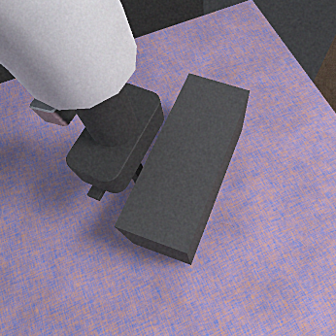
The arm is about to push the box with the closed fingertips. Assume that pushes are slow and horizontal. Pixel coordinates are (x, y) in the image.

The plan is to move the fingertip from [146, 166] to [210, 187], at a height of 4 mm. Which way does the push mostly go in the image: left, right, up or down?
right

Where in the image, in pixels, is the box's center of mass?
[190, 169]

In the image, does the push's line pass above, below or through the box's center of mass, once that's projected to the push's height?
Through it

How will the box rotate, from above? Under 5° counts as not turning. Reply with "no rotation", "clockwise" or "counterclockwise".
no rotation
